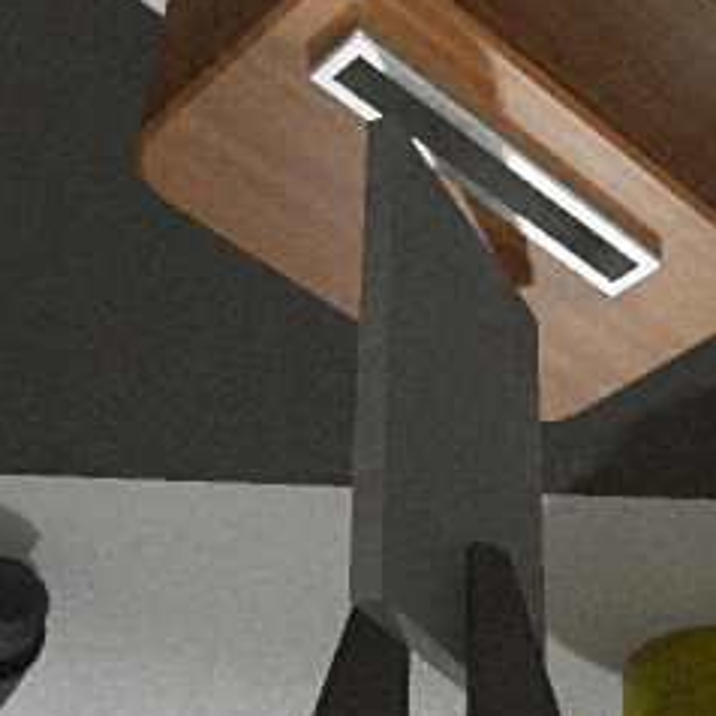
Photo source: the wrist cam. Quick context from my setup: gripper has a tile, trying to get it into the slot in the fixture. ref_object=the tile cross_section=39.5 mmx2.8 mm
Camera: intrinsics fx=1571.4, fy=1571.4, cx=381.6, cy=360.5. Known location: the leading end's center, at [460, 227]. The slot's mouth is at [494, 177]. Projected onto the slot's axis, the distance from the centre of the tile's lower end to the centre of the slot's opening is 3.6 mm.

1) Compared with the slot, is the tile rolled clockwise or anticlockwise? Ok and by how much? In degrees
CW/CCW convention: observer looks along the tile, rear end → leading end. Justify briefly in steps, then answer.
Across its leading end, its midline runs from [448, 230] to [473, 224]
Matched to the slot, that would run from [451, 233] to [470, 222]
So it's rolled about 24° clockwise
Final answer: clockwise, 24°
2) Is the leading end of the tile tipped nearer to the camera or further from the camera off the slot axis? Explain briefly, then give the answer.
If it were straight, the tile would be seen about 45° from end-on
It's seen about 56° from end-on
Its rear end leans 56 - 45 = 11° further from the camera, so its leading end points nearer to the camera
Final answer: nearer
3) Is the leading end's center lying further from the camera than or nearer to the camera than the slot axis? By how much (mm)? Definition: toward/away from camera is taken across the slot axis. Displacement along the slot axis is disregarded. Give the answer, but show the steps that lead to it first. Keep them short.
Leading end at [460, 227], slot at [494, 177]
Gap along the axis ≈ 3.6 mm
Pushed straight in, it lands at [460, 202]
Its miss has a component of 25.6 px further from the camera
Scale that way ≈ 7.09 px/mm
Offset = 25.6 / 7.09 = 3.6 mm
Final answer: further, 3.6 mm
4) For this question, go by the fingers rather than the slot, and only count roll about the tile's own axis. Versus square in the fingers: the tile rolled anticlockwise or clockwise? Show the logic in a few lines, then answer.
Across its leading end, its midline runs from [448, 230] to [473, 224]
Square in the fingers, that would run from [447, 227] to [474, 228]
So it's rolled about 24° anticlockwise
Final answer: anticlockwise
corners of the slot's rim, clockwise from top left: [330, 78], [359, 53], [641, 265], [612, 284]
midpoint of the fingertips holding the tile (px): [440, 551]
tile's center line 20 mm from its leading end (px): [459, 401]
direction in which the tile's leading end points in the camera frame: [0.03, -0.87, 0.49]
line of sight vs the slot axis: 43°
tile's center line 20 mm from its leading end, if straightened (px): [458, 379]
